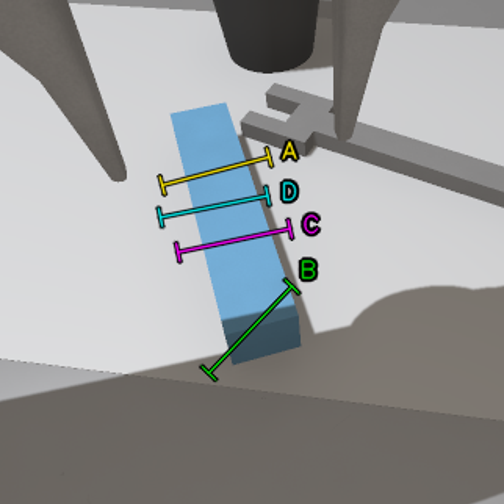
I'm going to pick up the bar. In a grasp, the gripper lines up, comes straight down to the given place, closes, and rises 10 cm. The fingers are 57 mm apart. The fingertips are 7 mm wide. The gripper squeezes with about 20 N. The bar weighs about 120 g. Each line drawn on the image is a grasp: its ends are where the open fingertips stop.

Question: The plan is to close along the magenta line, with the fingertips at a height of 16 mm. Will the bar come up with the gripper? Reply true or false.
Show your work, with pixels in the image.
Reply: Open fingertips: (177, 252) and (289, 228)
Way in: clear.
The fingers overlap it by 11 mm from their tips.
Width at the pads: 32 mm
Once gripped, the pads press on it head-on.
Weight: about 120 g
Center of mass: (228, 218), 18 mm horizontally from the middle of where it's gripped
The pads can hold that.
Answer: true
